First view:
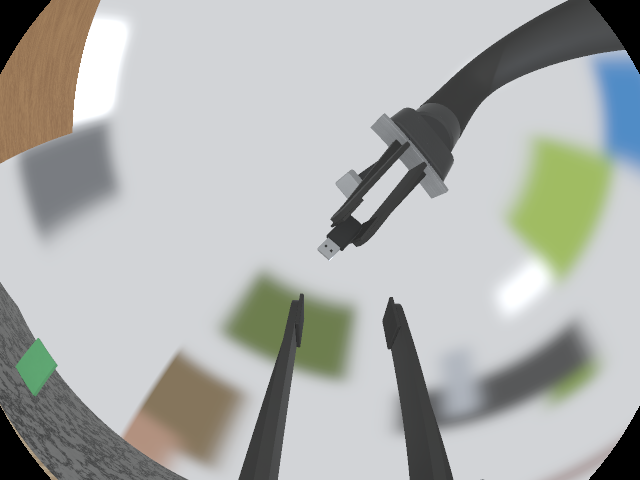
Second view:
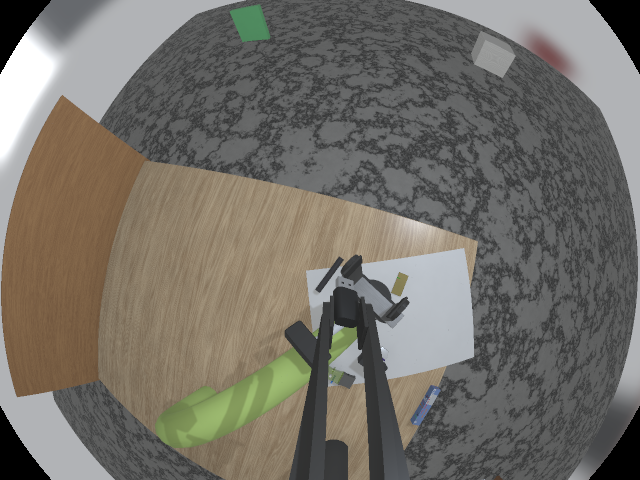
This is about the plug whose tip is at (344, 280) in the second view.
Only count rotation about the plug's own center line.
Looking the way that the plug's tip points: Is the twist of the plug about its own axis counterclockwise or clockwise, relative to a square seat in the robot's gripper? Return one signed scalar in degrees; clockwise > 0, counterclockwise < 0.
+22
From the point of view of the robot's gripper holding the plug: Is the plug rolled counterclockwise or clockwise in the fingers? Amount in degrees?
Clockwise, 22°
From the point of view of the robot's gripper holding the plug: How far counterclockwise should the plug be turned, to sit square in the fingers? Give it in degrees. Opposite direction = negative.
+22
